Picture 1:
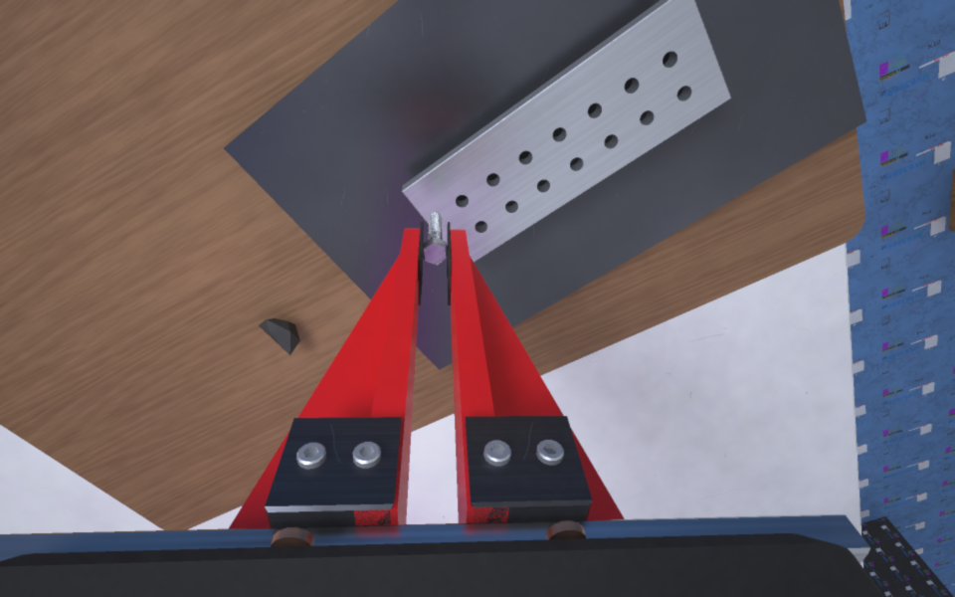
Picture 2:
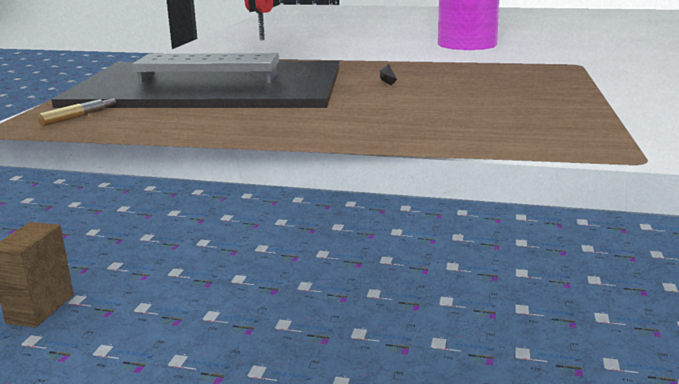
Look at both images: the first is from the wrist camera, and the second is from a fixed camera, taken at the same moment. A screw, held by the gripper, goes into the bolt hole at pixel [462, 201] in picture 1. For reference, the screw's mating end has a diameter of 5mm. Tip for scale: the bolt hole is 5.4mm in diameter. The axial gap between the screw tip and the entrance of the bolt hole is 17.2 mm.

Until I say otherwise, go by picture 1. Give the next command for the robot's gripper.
Move the screw 11 mm right and 1 mm to the far side. Then slide it straight in.
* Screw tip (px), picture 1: (435, 217)
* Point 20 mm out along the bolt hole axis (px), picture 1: (464, 221)
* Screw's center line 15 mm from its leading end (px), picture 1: (435, 234)
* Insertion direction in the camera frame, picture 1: [-0.06, -0.53, 0.85]
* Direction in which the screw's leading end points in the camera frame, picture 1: [-0.06, -0.53, 0.85]
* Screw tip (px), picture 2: (262, 40)
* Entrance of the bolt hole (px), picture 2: (255, 58)
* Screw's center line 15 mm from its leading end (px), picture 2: (261, 22)
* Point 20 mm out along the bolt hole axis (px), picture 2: (253, 35)
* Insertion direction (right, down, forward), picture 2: [0.02, 0.92, 0.38]
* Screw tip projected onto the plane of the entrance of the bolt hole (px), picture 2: (263, 60)
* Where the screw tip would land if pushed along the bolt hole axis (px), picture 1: (435, 200)
